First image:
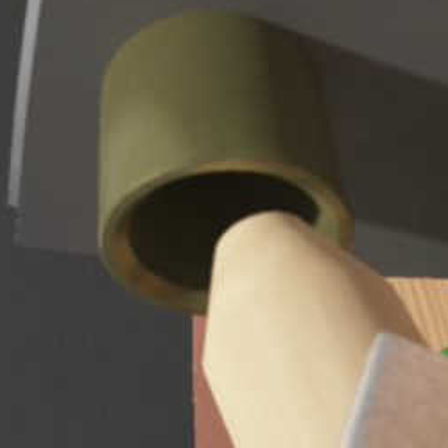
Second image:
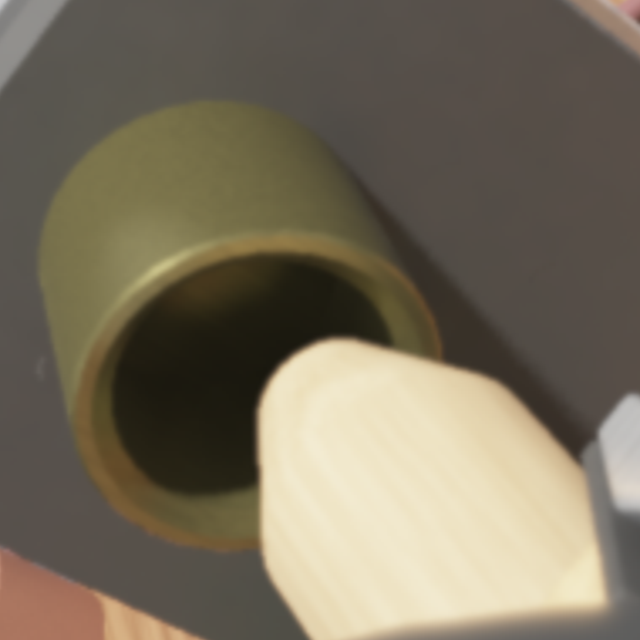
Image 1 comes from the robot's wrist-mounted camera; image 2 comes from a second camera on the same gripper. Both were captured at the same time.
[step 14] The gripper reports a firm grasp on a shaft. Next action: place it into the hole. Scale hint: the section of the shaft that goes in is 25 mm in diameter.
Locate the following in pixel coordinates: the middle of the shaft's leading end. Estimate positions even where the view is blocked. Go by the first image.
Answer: (262, 245)
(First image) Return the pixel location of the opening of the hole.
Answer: (228, 247)
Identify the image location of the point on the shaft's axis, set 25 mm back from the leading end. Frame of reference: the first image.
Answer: (338, 407)
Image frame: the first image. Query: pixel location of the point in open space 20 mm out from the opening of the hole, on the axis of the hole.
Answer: (246, 380)
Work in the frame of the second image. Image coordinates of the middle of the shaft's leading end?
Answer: (324, 399)
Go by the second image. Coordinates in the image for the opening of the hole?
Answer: (260, 401)
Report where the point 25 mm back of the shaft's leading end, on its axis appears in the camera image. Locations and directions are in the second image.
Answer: (461, 574)
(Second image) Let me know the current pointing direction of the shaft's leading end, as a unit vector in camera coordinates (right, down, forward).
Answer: [-0.47, -0.48, 0.74]
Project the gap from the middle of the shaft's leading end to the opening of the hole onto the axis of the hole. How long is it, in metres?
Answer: 0.0024 m
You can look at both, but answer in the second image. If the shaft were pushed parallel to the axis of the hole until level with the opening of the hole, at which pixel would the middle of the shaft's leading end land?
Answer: (317, 384)
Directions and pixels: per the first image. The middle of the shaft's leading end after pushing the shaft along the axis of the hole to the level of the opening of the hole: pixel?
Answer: (259, 230)
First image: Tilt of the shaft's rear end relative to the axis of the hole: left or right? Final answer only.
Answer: right
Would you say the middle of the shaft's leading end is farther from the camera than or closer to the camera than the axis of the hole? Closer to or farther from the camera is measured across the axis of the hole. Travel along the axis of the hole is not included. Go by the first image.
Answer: closer
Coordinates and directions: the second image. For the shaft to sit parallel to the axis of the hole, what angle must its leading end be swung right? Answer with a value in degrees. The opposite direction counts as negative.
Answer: 10
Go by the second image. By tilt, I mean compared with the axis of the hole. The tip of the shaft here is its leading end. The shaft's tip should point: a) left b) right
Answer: b
